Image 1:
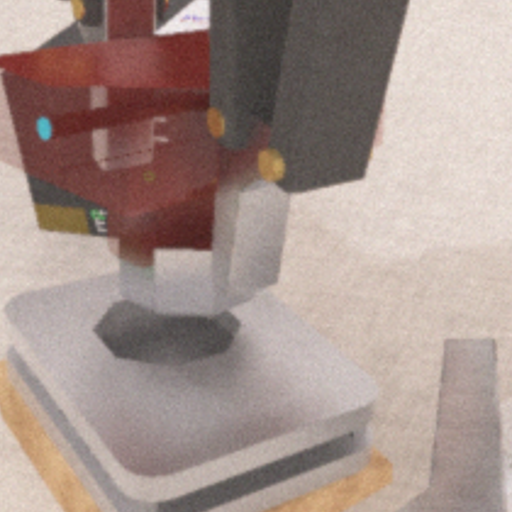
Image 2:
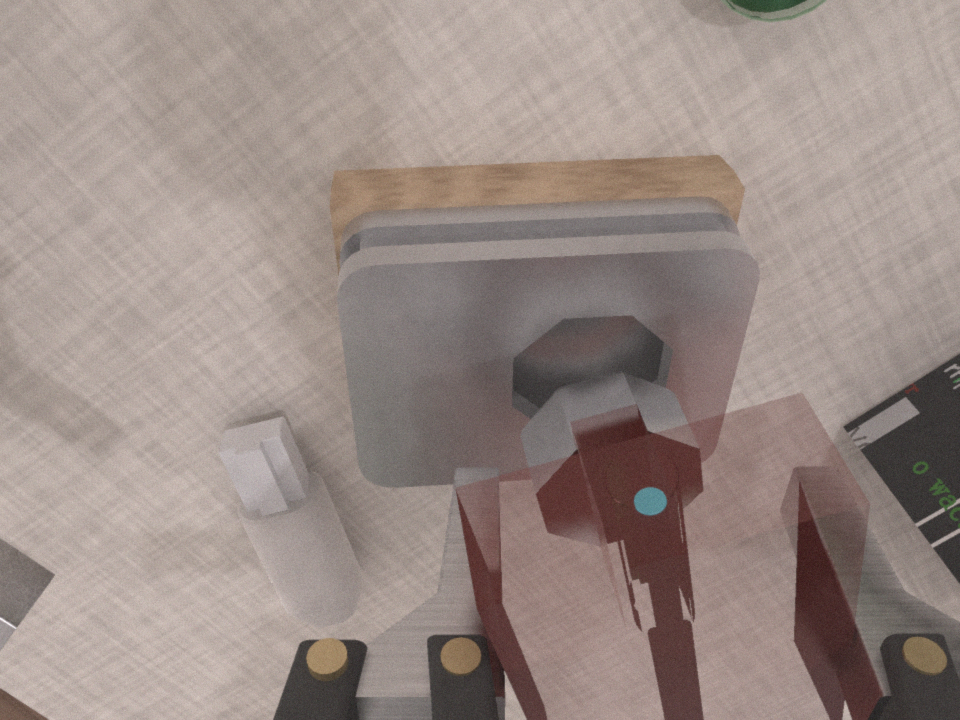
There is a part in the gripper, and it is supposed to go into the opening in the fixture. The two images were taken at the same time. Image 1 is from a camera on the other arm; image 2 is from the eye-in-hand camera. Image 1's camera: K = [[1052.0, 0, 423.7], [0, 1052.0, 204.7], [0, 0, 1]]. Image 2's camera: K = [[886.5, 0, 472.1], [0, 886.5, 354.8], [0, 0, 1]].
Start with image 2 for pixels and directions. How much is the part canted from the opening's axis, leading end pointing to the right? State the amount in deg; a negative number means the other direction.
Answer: -4
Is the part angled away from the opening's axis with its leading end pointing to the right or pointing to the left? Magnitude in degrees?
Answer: 4° left
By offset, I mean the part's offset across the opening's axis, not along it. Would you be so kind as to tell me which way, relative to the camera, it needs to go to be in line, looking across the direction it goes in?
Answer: Toward the camera
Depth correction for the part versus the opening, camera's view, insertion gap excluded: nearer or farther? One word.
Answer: nearer
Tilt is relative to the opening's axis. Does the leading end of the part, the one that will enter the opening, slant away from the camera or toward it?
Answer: toward
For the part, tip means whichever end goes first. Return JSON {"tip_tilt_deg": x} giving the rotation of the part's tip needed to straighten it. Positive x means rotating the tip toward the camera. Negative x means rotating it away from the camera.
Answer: {"tip_tilt_deg": -2}
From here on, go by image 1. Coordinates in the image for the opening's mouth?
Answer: (168, 326)
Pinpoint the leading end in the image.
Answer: (190, 287)
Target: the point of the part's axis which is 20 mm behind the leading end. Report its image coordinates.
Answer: (190, 186)
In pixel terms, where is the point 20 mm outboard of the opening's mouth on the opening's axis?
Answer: (170, 230)
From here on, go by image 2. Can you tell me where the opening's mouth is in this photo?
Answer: (590, 378)
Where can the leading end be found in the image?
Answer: (599, 428)
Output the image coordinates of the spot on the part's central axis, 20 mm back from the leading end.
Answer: (635, 532)
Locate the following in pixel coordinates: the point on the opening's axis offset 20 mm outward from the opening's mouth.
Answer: (615, 473)
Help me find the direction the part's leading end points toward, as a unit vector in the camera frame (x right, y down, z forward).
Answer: [-0.15, -0.67, 0.73]
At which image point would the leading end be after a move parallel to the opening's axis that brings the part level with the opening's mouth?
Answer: (591, 398)
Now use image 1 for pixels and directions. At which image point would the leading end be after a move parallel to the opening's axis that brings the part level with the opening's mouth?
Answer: (189, 319)
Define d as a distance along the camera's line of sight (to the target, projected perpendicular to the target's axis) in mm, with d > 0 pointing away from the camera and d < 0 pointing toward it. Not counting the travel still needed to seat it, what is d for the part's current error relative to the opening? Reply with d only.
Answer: 2
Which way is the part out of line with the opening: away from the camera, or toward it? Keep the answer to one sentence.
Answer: It is out of line away from the camera.
